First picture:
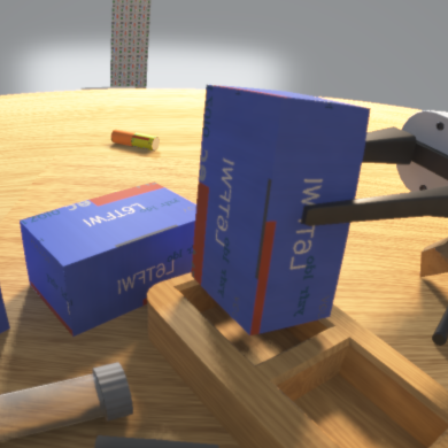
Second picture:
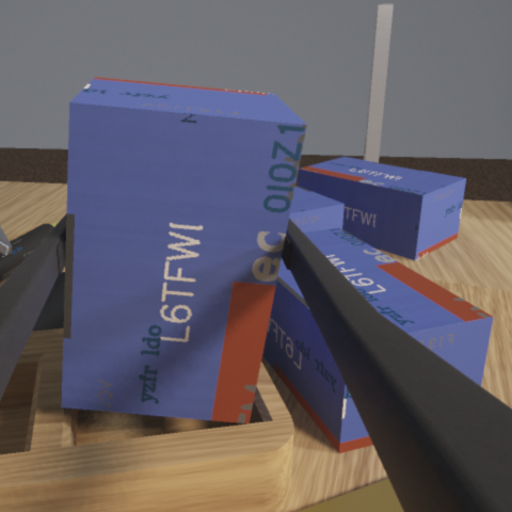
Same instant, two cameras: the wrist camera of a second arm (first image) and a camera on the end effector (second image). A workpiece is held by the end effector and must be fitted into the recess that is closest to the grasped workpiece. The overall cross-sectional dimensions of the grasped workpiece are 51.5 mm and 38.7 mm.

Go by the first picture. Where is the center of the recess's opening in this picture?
[252, 306]
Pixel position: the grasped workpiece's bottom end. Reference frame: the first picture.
[257, 295]
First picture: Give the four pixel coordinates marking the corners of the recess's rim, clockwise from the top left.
[178, 287], [250, 263], [329, 325], [255, 361]
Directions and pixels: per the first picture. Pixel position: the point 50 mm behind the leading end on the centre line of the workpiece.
[273, 180]
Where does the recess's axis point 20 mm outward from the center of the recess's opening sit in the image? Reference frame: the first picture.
[259, 267]
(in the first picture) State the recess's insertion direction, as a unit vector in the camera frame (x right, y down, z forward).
[-0.09, 0.83, 0.56]
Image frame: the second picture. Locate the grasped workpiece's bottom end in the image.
[157, 368]
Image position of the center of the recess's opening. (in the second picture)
[159, 381]
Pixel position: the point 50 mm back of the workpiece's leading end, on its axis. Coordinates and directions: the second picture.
[173, 220]
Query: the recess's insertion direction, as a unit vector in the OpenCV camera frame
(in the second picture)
[0.03, 0.96, 0.29]
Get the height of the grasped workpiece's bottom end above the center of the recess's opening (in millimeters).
5.6 mm
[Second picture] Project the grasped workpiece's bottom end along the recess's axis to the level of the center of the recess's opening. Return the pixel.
[158, 384]
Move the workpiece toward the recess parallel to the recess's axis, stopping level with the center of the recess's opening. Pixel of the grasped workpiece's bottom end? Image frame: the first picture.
[255, 305]
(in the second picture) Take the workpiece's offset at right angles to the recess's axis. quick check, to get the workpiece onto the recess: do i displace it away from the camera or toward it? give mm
away from the camera, 1.2 mm
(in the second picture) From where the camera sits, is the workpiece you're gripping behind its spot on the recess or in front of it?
In front
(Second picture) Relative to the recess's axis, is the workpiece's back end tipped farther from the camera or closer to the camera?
closer
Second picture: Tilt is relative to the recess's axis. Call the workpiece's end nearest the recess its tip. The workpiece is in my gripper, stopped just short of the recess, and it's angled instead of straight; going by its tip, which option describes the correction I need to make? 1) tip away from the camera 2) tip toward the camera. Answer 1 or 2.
2
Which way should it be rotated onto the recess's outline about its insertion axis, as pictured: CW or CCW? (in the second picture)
CCW
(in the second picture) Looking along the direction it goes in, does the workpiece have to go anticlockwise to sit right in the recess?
Yes
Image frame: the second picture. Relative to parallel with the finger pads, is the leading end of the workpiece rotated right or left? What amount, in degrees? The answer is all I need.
left, 7°
